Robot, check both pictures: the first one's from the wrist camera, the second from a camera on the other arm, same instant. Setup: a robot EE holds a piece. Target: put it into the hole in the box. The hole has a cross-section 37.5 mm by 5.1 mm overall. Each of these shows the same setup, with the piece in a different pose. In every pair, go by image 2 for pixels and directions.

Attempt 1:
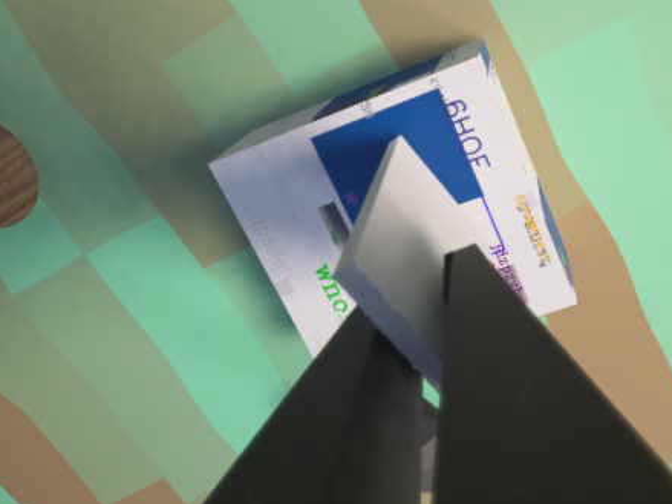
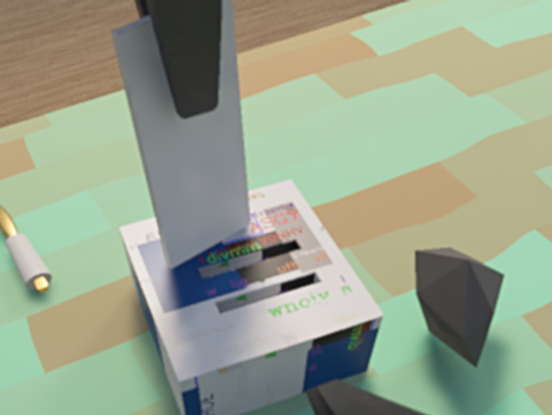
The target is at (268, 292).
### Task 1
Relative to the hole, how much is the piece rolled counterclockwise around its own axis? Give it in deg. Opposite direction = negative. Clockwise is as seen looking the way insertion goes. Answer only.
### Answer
16

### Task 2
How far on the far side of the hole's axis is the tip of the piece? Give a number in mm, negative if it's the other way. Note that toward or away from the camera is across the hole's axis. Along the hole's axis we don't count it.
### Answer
23.6

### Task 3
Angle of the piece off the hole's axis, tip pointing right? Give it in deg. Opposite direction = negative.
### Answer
4

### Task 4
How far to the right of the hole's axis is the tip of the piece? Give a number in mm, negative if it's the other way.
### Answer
-20.4

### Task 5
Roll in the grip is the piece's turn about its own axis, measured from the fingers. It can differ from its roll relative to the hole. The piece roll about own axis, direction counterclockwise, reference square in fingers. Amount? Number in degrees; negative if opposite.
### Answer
16

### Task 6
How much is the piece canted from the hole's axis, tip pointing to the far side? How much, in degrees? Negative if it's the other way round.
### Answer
-4
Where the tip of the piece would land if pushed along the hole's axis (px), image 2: (209, 244)
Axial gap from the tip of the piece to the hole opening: 0.5 mm

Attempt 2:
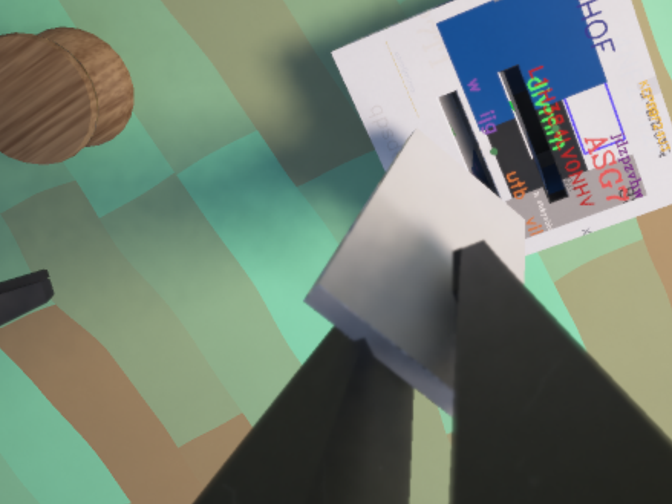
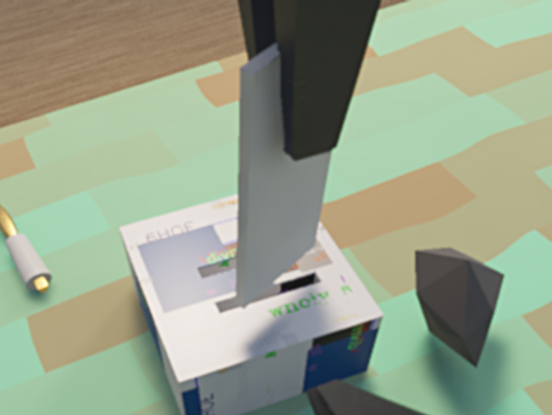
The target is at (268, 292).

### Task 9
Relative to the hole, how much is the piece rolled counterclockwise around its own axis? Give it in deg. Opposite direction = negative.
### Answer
27

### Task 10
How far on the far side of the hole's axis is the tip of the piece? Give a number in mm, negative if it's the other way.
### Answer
-1.3

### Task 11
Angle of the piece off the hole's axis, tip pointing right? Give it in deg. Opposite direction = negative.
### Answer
-2

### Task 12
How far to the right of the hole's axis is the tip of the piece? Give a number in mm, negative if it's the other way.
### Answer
2.3

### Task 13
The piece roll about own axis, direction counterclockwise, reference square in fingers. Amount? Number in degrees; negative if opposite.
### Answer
27

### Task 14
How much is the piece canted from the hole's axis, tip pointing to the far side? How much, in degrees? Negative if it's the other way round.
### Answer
3
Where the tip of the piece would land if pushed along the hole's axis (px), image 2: (275, 295)
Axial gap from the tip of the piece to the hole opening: 10.4 mm
